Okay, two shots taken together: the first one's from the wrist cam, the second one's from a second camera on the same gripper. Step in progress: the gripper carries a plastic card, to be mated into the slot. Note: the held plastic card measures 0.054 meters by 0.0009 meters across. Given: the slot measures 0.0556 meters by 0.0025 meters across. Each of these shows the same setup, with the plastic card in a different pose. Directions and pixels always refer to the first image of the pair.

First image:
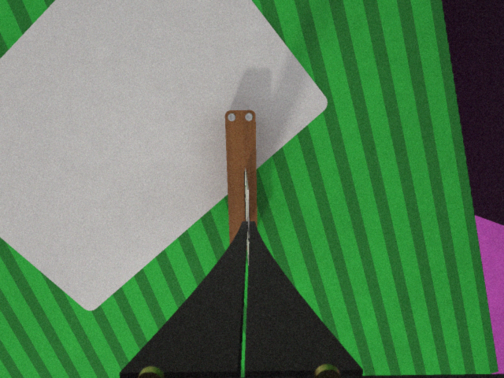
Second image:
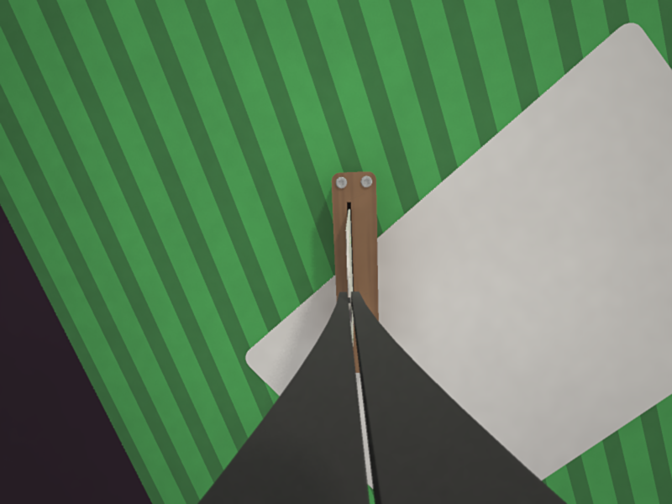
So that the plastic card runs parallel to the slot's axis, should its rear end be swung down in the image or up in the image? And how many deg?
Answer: 0°
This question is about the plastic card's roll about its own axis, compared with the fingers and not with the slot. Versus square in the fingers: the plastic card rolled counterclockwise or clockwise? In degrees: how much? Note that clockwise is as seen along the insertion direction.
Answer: 0°
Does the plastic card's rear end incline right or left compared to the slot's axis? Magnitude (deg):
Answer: 0°
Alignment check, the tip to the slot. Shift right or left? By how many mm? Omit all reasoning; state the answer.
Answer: 0 mm
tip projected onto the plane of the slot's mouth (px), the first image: [245, 199]

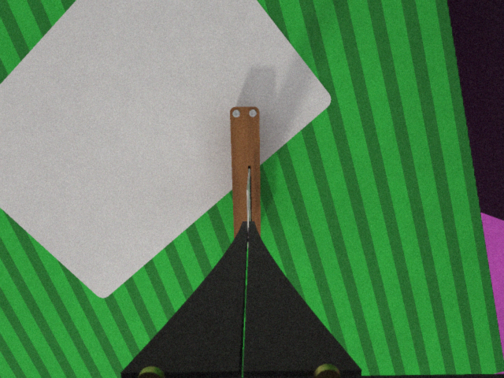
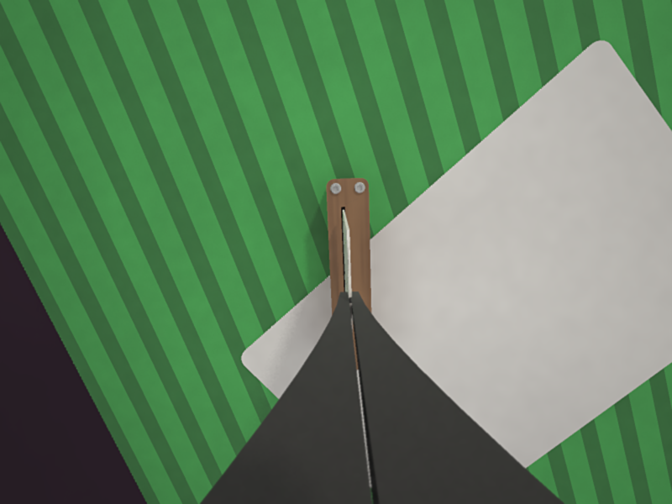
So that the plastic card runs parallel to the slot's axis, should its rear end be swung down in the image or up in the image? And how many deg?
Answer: 0°
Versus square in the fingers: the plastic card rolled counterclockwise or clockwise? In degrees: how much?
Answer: 0°
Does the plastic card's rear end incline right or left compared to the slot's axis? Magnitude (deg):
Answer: 0°
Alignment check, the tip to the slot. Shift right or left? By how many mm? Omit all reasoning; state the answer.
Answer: 0 mm
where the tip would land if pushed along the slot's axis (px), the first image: [250, 196]

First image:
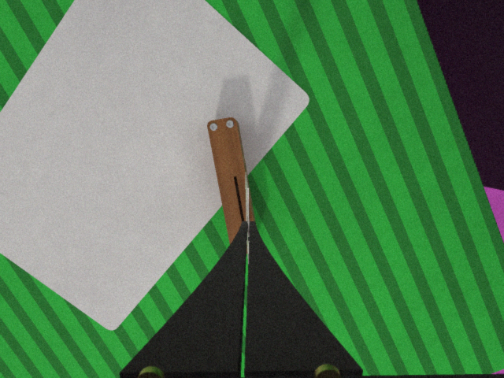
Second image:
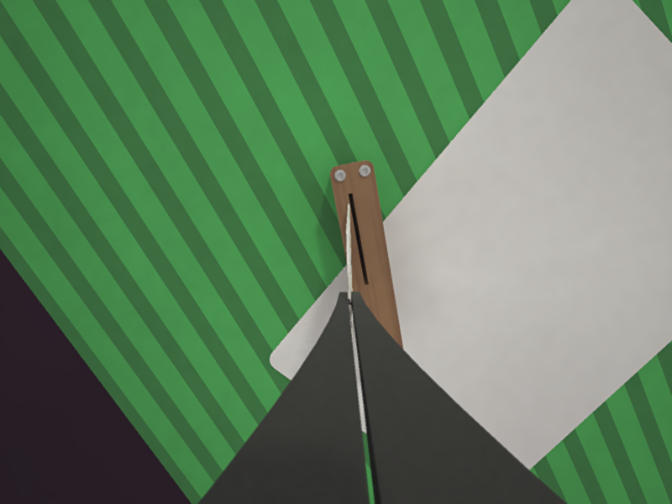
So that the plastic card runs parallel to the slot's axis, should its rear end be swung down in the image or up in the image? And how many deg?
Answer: 1° down
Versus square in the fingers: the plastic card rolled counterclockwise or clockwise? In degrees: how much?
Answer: 0°
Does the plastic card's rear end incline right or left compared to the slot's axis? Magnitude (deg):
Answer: 3° right
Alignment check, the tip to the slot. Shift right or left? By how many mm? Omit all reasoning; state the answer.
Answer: 5 mm left
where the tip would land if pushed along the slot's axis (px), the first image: [246, 201]
